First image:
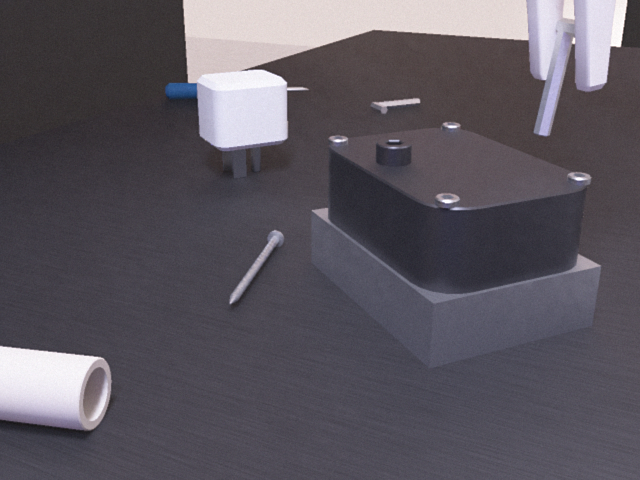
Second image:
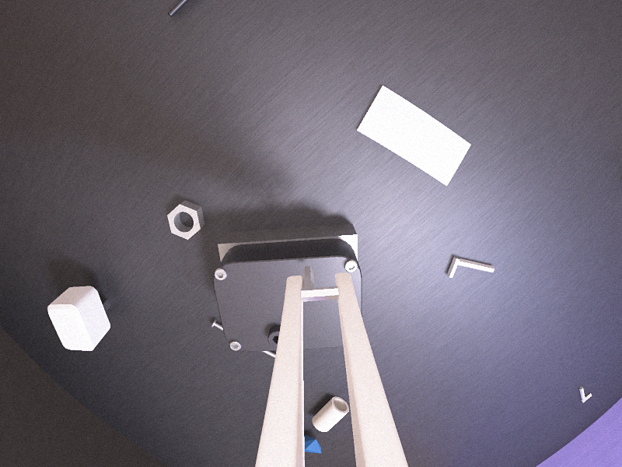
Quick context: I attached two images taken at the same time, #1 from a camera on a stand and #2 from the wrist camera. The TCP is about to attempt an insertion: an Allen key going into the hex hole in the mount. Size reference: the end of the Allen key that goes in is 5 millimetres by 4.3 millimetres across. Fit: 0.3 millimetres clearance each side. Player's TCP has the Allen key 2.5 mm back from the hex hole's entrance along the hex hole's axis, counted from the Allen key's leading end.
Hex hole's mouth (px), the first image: (394, 142)
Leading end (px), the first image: (541, 134)
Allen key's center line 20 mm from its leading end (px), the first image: (557, 68)
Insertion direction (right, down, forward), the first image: [0.00, 0.92, 0.38]
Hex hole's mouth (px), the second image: (278, 340)
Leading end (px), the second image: (307, 270)
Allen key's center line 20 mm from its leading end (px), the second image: (308, 284)
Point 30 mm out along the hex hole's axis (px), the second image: (273, 378)
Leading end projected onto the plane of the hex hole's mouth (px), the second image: (307, 268)
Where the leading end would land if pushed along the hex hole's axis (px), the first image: (540, 142)
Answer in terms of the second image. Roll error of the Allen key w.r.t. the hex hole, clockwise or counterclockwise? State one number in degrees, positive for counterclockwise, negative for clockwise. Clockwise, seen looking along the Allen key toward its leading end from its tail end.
0.0
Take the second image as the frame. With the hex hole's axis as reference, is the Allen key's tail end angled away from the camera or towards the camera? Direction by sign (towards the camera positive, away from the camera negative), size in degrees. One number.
8.7
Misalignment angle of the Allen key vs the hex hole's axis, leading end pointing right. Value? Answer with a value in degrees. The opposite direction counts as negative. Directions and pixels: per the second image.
0.9
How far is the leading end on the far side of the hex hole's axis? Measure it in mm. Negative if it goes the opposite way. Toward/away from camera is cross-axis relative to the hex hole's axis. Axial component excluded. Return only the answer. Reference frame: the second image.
-43.0
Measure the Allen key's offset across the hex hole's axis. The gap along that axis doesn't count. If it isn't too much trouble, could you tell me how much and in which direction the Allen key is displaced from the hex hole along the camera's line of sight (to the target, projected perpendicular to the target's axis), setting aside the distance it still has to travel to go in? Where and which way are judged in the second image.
43.0 mm toward the camera
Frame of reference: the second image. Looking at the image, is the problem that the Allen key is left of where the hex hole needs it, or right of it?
It's right of it.
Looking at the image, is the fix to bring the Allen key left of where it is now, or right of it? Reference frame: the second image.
The fix is to bring it left.
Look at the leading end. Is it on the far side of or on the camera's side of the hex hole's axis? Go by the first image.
Far side
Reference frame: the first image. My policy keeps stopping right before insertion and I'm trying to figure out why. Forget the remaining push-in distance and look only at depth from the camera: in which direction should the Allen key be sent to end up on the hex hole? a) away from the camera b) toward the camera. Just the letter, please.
b
